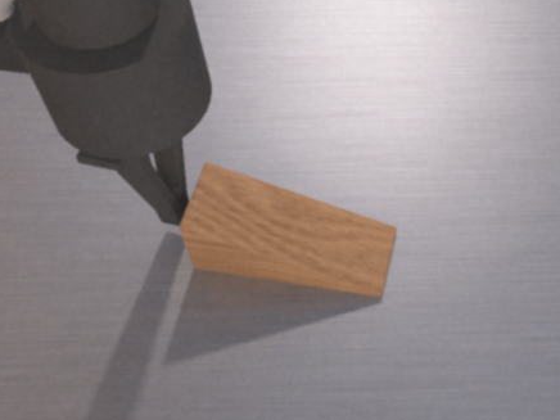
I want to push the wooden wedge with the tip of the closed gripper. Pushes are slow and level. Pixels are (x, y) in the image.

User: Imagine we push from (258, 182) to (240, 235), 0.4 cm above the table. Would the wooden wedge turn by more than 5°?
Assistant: Yes
